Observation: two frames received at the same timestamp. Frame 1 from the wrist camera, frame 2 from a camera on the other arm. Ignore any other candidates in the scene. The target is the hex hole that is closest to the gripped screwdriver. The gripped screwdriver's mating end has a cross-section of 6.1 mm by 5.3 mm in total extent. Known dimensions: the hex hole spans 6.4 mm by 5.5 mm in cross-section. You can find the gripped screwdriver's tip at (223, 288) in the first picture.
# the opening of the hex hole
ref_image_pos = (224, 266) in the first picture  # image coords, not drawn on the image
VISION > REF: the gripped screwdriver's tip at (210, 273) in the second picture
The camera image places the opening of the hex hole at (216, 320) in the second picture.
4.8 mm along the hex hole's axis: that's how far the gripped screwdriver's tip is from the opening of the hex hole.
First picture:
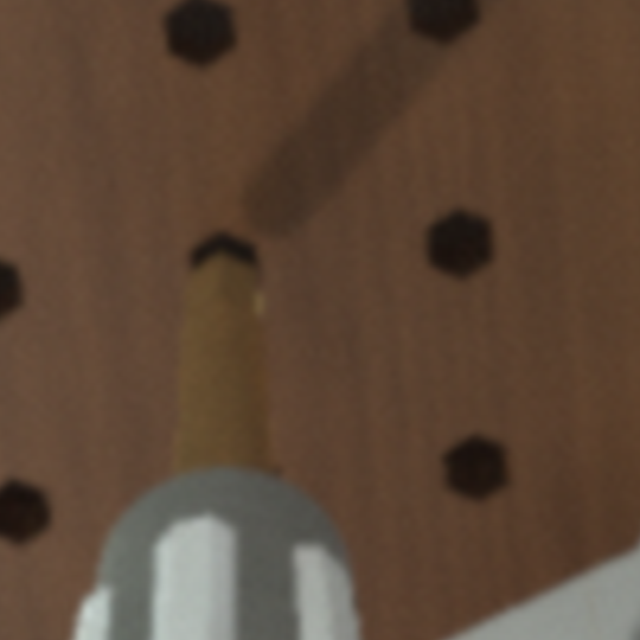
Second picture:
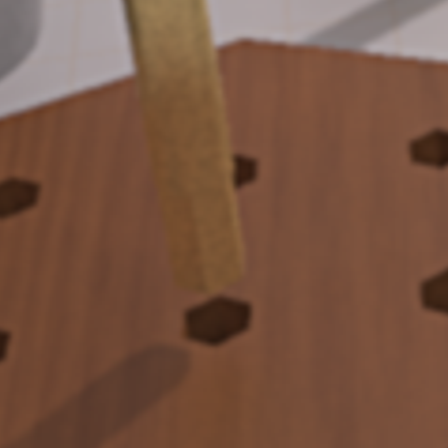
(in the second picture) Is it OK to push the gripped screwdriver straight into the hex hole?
Yes. It's lined up and straight, so slide it straight in.
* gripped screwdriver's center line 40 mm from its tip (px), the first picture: (224, 533)
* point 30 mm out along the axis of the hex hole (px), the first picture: (226, 425)
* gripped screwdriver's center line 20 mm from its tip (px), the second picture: (175, 64)
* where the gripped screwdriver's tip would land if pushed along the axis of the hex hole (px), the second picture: (217, 320)
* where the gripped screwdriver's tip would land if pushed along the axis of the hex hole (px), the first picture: (223, 266)
